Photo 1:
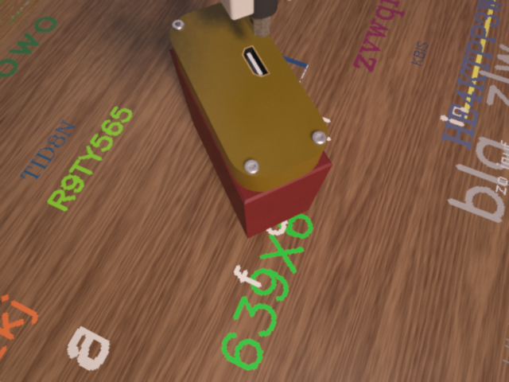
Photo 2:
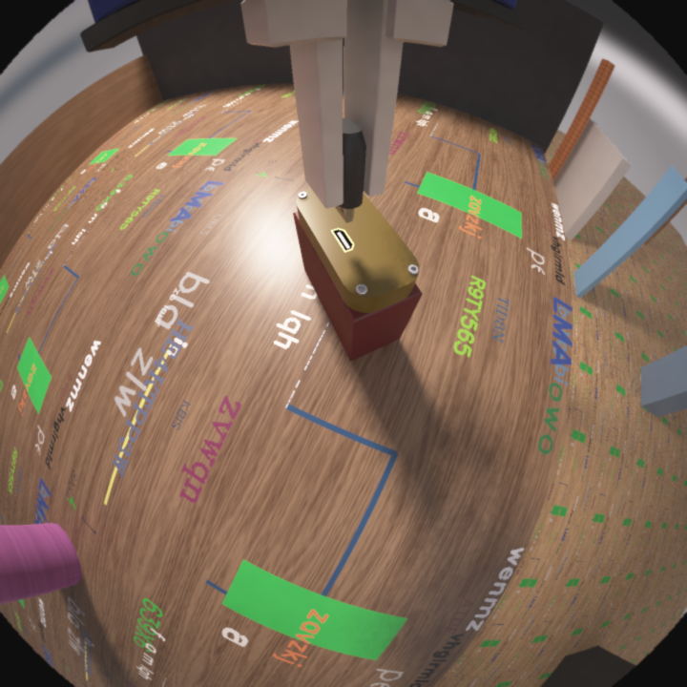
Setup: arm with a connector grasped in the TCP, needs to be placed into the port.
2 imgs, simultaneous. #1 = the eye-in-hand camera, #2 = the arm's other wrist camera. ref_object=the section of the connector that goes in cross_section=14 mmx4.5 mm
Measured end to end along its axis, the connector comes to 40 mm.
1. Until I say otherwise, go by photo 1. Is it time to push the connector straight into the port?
Yes. It's lined up and straight, so guide it straight in.
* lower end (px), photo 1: (253, 23)
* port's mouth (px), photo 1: (254, 61)
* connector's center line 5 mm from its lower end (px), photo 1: (253, 9)
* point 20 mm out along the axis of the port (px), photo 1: (254, 16)
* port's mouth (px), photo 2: (343, 239)
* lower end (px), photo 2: (343, 211)
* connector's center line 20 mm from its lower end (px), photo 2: (344, 173)
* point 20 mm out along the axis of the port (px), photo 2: (343, 207)
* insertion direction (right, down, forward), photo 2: [0.00, 0.35, 0.94]
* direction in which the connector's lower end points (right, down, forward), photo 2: [0.00, 0.35, 0.94]
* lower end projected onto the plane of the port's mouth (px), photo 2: (343, 239)
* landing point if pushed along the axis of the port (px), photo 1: (253, 61)
